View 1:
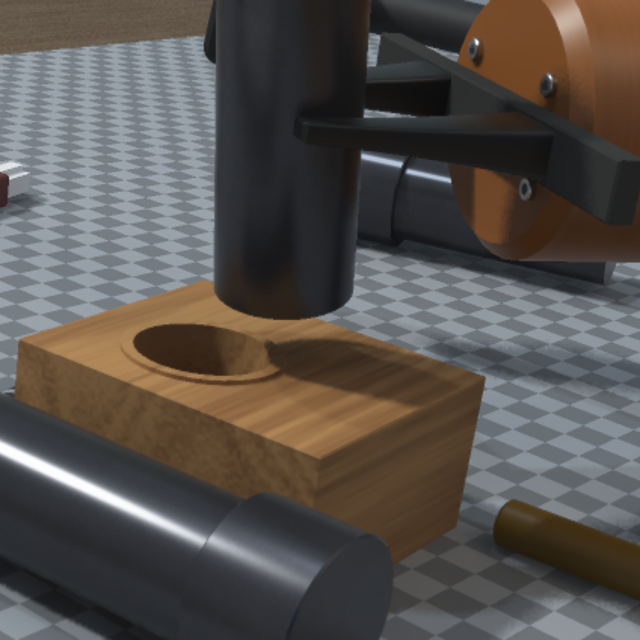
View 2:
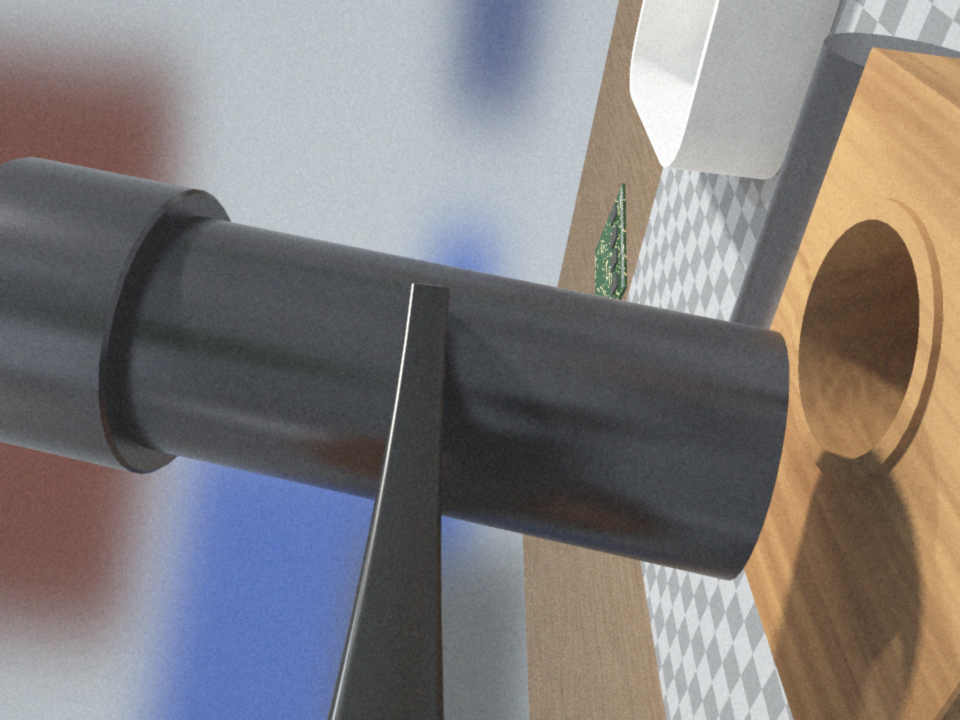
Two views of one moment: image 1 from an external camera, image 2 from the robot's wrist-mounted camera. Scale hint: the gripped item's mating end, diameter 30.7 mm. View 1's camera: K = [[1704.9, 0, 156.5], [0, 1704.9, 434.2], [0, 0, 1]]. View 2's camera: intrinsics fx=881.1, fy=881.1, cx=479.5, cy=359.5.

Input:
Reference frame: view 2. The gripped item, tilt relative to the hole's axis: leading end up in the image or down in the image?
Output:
Down
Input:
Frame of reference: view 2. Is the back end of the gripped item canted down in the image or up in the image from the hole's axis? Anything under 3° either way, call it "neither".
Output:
Up
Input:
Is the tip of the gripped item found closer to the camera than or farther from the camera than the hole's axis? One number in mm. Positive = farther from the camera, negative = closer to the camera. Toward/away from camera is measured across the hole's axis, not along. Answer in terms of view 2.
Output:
-6.1
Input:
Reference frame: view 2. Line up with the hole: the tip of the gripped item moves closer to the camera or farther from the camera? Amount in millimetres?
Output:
Farther, 6.1 mm
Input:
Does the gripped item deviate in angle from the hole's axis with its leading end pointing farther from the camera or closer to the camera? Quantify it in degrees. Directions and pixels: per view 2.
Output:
Closer, 9.4°
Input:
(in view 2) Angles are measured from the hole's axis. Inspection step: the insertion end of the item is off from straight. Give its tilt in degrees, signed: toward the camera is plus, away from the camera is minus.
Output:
9.4°
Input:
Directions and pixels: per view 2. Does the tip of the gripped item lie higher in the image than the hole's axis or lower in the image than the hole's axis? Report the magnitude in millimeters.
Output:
Lower, 15.6 mm
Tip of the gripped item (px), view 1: (283, 286)
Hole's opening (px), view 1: (203, 348)
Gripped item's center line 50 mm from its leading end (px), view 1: (290, 67)
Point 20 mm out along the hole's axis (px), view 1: (214, 262)
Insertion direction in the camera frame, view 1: [-0.11, 0.91, 0.40]
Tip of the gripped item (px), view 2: (748, 454)
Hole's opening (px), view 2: (850, 339)
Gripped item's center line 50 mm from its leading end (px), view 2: (353, 370)
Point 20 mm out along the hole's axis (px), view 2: (700, 323)
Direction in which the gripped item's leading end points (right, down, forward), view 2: [0.97, 0.20, -0.09]
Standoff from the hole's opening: 14.4 mm
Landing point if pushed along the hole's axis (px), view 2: (862, 465)
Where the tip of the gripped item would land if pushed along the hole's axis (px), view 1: (274, 348)
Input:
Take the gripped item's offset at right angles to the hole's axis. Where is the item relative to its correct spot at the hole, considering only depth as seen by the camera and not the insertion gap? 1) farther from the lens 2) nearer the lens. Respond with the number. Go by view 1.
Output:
1
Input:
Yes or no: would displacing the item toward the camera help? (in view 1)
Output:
Yes
